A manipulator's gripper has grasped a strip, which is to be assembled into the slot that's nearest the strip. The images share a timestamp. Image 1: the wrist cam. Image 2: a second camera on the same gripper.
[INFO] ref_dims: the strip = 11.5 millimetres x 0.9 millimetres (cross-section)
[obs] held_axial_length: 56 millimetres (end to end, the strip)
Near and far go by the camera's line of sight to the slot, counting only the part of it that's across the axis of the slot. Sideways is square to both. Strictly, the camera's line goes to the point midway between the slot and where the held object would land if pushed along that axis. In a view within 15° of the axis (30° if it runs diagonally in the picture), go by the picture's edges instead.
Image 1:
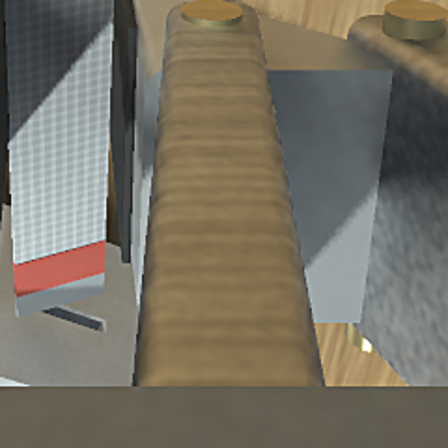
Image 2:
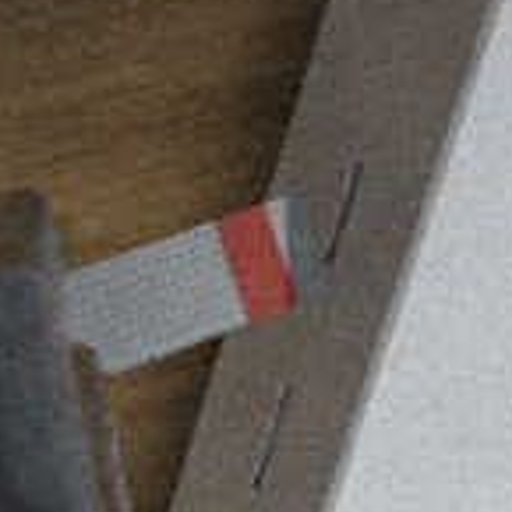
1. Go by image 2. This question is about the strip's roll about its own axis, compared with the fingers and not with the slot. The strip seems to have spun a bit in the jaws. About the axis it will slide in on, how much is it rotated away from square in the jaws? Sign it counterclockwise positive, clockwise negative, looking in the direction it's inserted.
20°
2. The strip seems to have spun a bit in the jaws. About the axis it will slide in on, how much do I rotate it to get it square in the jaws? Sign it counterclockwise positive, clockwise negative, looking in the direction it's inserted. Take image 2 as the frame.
-20°
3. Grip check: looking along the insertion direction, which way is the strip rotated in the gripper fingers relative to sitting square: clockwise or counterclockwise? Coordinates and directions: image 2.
Counterclockwise
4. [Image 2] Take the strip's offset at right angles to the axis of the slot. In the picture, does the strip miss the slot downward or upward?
It misses downward in the picture.
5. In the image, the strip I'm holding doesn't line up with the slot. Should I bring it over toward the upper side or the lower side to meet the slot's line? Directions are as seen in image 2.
upper
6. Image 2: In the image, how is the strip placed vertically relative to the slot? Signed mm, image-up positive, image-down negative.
-3.8 mm
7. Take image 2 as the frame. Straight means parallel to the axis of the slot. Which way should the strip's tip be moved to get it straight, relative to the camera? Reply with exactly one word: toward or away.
away
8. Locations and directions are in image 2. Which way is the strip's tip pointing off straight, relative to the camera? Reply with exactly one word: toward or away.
toward
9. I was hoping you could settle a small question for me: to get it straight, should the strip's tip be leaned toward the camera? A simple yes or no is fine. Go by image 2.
No
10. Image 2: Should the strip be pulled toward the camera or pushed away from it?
pushed
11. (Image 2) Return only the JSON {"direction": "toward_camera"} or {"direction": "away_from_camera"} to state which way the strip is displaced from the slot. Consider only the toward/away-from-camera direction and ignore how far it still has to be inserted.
{"direction": "toward_camera"}
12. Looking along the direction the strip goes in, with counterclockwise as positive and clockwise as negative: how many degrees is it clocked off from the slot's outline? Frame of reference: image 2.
17°
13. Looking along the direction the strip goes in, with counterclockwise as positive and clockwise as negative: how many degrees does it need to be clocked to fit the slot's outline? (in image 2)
-17°
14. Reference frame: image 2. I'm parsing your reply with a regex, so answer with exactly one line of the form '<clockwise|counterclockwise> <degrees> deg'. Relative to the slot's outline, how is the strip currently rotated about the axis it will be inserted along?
counterclockwise 17 deg
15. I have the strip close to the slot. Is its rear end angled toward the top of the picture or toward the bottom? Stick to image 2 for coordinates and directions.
Bottom
